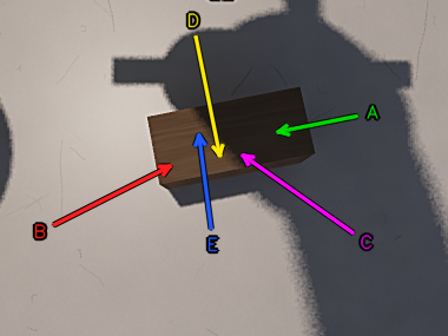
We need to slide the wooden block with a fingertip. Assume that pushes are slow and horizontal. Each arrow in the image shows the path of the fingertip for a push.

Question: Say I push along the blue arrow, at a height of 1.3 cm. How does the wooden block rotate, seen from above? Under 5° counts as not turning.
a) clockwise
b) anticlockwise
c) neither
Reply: a
